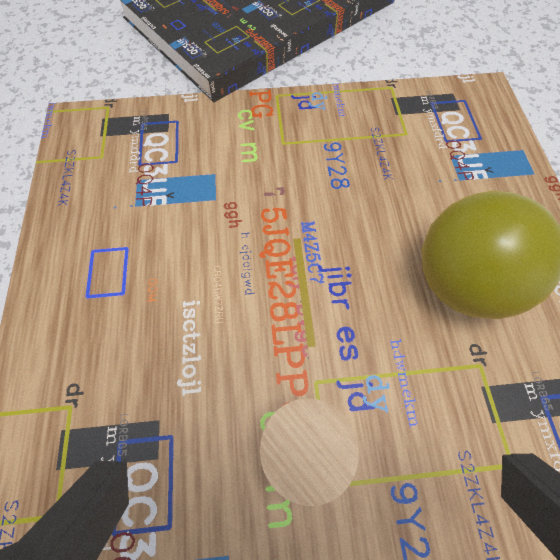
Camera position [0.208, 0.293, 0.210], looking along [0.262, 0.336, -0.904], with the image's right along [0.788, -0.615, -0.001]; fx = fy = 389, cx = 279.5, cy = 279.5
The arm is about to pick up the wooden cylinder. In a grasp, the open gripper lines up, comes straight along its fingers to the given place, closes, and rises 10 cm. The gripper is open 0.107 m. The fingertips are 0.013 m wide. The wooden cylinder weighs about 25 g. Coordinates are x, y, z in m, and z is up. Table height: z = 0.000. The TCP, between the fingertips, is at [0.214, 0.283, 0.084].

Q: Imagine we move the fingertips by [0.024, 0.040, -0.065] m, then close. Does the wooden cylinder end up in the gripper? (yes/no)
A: no

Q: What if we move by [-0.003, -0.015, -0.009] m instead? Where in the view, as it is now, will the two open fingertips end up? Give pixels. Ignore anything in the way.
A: [153, 532] and [517, 525]

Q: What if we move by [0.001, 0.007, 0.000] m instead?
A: [119, 457] and [482, 451]

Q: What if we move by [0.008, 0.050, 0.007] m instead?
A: [68, 325] and [401, 320]

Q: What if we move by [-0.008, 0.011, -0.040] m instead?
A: [133, 465] and [411, 460]

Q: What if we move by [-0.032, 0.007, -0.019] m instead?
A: [48, 531] and [387, 524]

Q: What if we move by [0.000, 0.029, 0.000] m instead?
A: [83, 400] and [426, 394]

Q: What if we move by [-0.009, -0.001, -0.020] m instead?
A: [127, 501] and [454, 495]

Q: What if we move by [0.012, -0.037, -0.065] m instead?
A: [252, 534] and [509, 529]
